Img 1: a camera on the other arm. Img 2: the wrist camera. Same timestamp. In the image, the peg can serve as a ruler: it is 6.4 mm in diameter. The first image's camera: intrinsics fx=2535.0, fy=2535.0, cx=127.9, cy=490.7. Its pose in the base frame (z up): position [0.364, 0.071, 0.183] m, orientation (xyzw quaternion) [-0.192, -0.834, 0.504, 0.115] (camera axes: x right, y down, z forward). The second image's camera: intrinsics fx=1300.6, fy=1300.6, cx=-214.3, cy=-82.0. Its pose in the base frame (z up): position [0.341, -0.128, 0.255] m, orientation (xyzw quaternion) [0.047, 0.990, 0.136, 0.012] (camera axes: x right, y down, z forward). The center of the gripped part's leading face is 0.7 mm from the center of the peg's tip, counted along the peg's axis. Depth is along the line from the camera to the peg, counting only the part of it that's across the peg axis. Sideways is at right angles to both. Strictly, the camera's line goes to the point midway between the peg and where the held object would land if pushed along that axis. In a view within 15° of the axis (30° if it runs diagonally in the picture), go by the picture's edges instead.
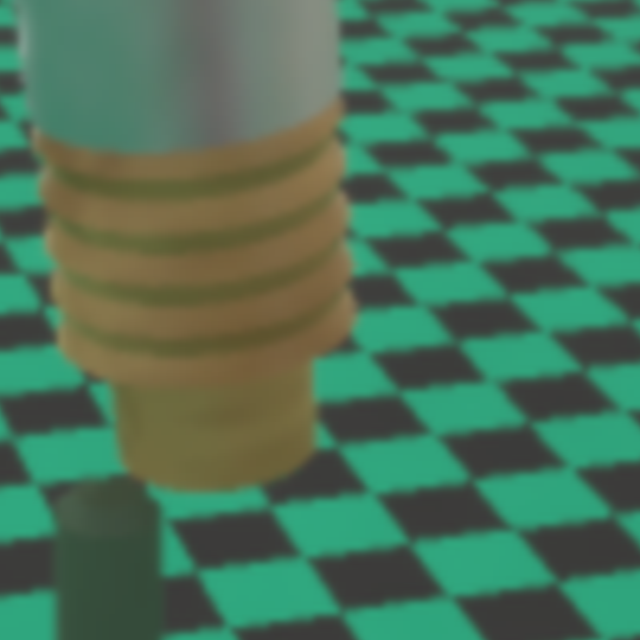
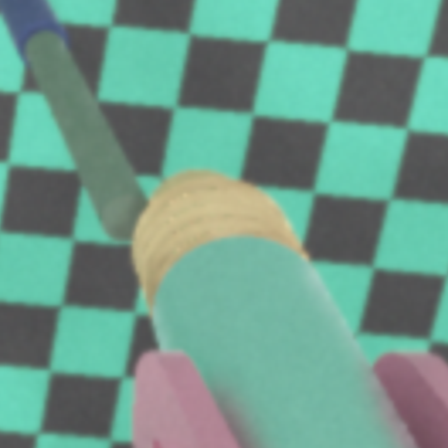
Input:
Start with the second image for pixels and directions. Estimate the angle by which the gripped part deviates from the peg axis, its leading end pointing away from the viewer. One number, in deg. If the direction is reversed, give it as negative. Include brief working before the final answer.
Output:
Leading end at [197, 214]
30 mm back along its center line: [259, 358]
If it were straight, that would be at [288, 367]
The difference has a component of 19.7 px toward the viewer
At about 8.98 px/mm, that's 19.7 / 8.98 = 2.2 mm
Its rear end leans asin(2.2 / 30) = 4° that way, so its leading end points away from the viewer
Answer: +4
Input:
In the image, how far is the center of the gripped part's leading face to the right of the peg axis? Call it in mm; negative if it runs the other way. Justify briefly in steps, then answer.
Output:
Leading end at [197, 214], peg at [130, 224]
Gap along the axis ≈ 0.7 mm
Pushed straight on, it lands at [195, 211]
Its miss has a component of 63.2 px to the right
Scale that way ≈ 8.5 px/mm
Offset = 63.2 / 8.5 = 7.4 mm
Answer: +7.4
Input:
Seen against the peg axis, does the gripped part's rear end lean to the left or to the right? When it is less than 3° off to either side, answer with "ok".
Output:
Left
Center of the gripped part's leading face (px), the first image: [218, 448]
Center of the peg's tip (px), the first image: [107, 492]
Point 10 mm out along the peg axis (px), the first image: [106, 334]
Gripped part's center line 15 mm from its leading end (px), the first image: [195, 213]
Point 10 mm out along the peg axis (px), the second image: [152, 268]
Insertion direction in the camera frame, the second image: [0.01, -0.27, 0.96]
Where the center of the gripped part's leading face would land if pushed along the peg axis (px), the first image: [218, 459]
